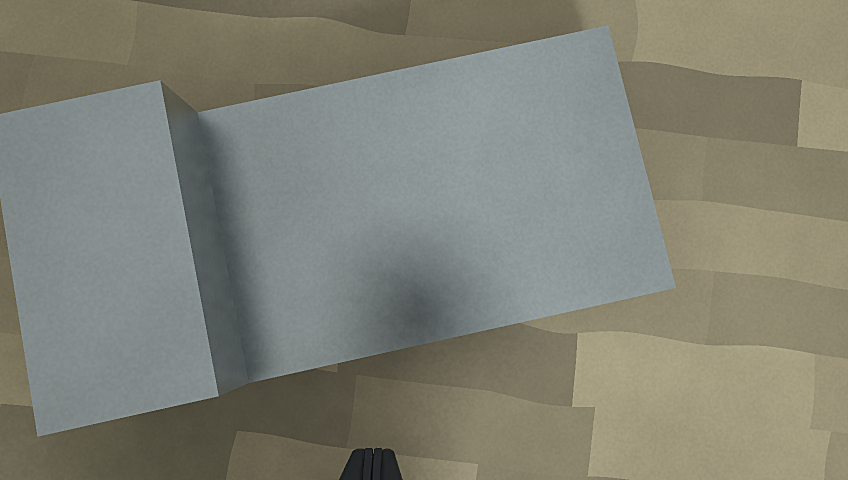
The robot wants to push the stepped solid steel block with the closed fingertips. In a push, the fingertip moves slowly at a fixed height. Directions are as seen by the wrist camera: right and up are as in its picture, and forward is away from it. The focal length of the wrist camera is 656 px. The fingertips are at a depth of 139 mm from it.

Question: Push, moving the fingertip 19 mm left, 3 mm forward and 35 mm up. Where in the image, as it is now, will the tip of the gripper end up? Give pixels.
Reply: (286, 290)

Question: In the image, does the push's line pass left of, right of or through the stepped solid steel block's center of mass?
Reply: Left of it

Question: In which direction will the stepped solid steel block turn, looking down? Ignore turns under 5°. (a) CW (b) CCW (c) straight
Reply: a
